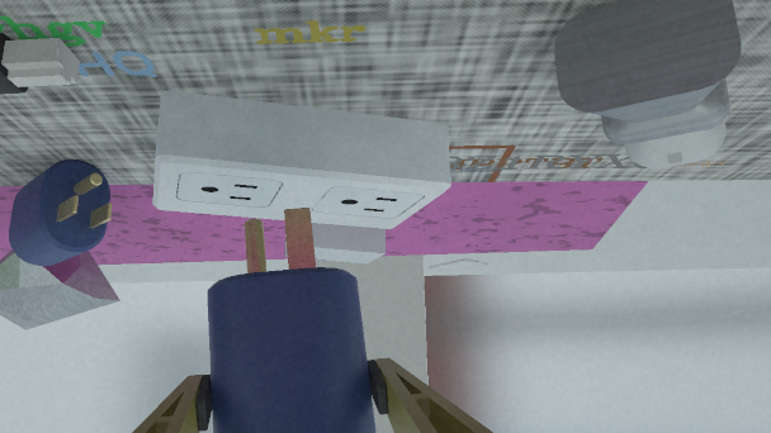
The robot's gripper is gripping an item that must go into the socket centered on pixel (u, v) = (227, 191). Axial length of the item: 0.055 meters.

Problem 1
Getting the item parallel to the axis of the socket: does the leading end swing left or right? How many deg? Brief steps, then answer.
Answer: Leading end at (276, 219)
50 mm back along its center line: (294, 426)
If it were straight, that would be at (270, 427)
The difference has a component of 23.1 px right
At about 4.38 px/mm, that's 23.1 / 4.38 = 5.3 mm
Its back end leans asin(5.3 / 50) = 6° that way, so its leading end points left
Answer: 6° right
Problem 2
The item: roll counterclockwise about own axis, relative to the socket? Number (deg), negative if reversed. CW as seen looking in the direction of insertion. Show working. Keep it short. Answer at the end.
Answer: Across its leading end, its midline runs from (244, 221) to (308, 216)
Matched to the socket, that would run from (244, 219) to (308, 218)
So it's rolled about 13° counterclockwise
Answer: 13
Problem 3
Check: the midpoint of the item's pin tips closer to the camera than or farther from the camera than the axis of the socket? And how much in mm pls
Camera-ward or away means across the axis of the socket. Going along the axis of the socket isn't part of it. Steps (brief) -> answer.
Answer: Leading end at (276, 219), socket at (227, 191)
Gap along the axis ≈ 22.4 mm
Pushed straight in, it lands at (279, 137)
Its miss has a component of 55.2 px closer to the camera
Scale that way ≈ 1.19 px/mm
Offset = 55.2 / 1.19 = 46.4 mm
Answer: 46.4 mm closer
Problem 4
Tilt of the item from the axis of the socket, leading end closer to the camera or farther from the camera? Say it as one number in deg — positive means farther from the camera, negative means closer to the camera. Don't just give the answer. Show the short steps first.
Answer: If it were straight, the item would be seen about 74° from end-on
It's seen about 71° from end-on
Its back end leans 74 - 71 = 3° closer to the camera, so its leading end points farther from the camera
Answer: 3
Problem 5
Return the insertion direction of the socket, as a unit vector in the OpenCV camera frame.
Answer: [0.02, -0.96, 0.29]
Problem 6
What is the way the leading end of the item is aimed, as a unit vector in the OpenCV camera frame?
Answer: [-0.09, -0.93, 0.34]
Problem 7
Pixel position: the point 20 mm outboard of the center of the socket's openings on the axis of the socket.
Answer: (224, 250)
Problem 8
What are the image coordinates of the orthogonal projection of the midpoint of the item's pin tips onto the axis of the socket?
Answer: (224, 257)
